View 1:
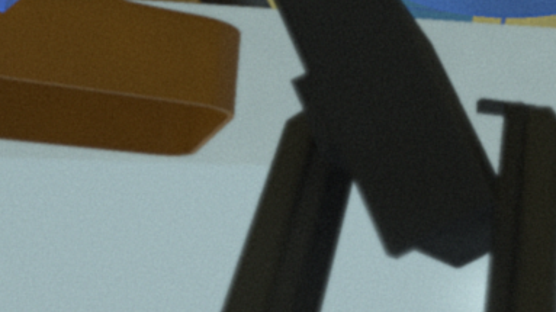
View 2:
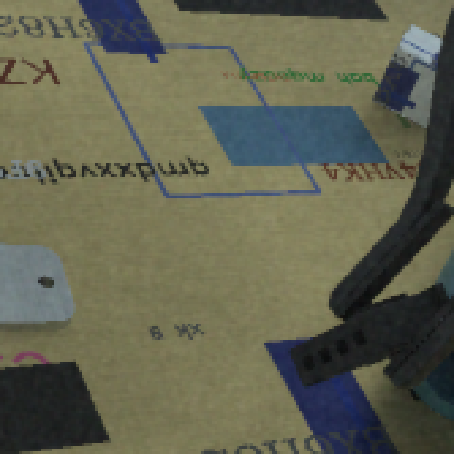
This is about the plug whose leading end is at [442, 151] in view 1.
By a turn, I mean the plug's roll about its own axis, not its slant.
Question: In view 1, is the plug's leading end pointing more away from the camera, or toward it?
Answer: away

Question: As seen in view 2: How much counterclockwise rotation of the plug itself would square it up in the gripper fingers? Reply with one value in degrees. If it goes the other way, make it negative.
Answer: 27

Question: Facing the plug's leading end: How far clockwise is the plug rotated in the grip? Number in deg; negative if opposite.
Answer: 27

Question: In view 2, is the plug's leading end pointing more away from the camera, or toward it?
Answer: toward

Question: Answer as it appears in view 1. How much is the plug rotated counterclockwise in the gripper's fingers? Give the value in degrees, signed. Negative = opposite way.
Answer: 27
